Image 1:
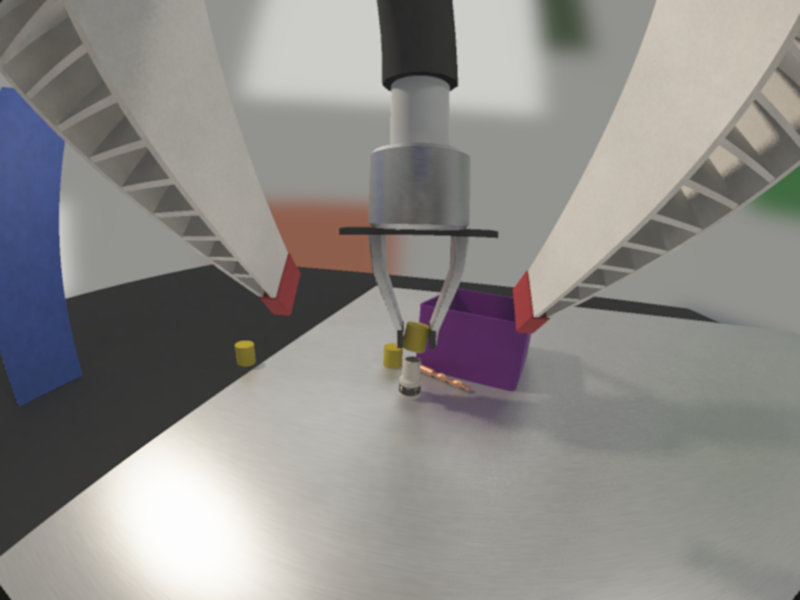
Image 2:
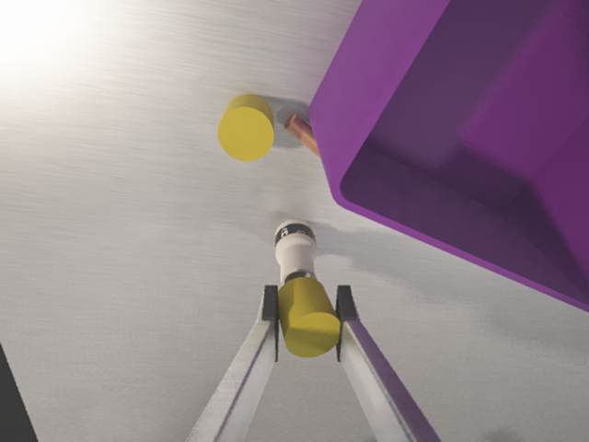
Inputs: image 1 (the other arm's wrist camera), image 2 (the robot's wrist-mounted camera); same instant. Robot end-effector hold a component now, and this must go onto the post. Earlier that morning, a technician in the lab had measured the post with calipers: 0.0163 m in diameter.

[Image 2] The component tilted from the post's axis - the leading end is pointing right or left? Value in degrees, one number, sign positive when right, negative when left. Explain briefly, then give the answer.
Leading end at (300, 298)
20 mm back along its center line: (312, 331)
If it were straight, that would be at (303, 335)
The difference has a component of 8.6 px right
At about 2.65 px/mm, that's 8.6 / 2.65 = 3.2 mm
Its back end leans asin(3.2 / 20) = 9° that way, so its leading end points left
So: -9
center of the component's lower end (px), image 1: (413, 348)
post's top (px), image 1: (412, 359)
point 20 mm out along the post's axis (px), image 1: (413, 339)
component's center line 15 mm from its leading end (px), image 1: (416, 333)
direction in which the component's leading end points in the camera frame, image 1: [-0.22, 0.97, 0.13]
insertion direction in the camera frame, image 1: [-0.06, 0.97, 0.22]
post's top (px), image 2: (299, 282)
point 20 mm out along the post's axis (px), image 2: (301, 315)
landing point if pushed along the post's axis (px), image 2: (299, 281)
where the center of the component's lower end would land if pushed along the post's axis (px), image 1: (412, 359)
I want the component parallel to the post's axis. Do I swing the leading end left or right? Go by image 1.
right
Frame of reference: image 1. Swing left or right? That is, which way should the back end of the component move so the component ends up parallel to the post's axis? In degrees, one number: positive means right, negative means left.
-9
